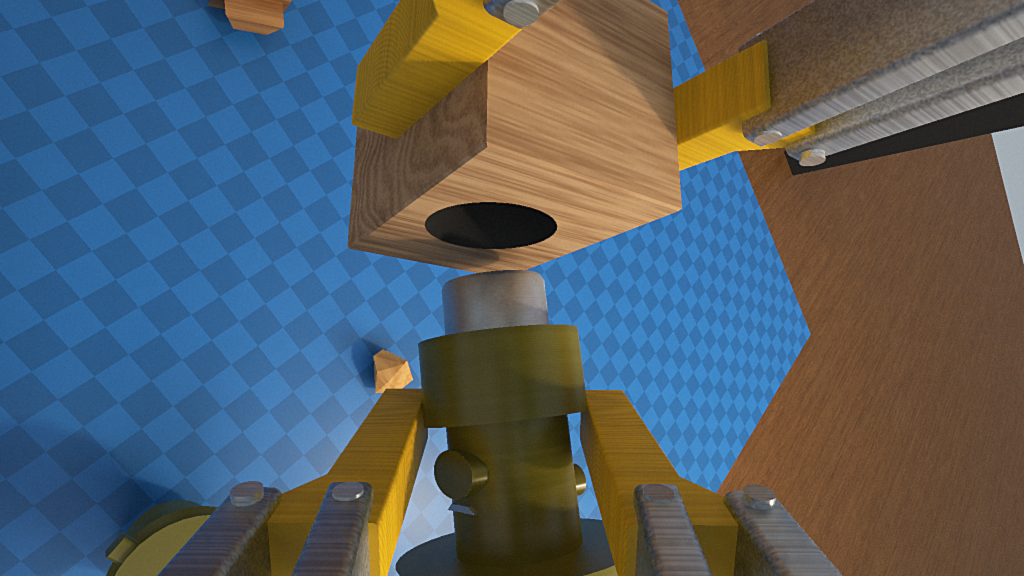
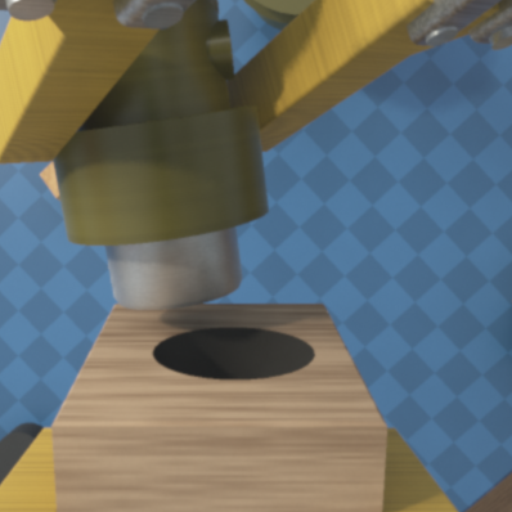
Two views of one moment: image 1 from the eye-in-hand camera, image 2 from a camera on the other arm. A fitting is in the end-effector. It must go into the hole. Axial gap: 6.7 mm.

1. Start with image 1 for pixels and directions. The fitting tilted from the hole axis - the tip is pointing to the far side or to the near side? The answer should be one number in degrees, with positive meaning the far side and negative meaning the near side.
-4
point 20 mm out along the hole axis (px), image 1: (489, 321)
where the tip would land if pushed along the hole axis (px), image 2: (179, 326)
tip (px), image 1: (492, 281)
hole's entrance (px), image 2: (233, 350)
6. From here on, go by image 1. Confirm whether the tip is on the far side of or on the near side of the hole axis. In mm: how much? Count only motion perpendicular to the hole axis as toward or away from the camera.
17.7 mm to the far side
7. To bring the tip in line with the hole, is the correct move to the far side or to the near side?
near side
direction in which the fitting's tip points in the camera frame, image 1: [-0.10, -0.98, 0.18]
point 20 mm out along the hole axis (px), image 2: (234, 235)
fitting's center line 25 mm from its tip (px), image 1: (503, 388)
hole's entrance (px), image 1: (491, 228)
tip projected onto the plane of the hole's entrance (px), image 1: (492, 254)
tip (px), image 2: (179, 291)
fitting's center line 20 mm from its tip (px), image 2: (163, 185)
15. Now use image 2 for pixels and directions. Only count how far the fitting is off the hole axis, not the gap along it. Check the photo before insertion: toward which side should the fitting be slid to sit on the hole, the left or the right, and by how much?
The right, 9.7 mm
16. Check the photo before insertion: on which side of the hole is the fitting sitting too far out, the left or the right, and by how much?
The left, 9.7 mm
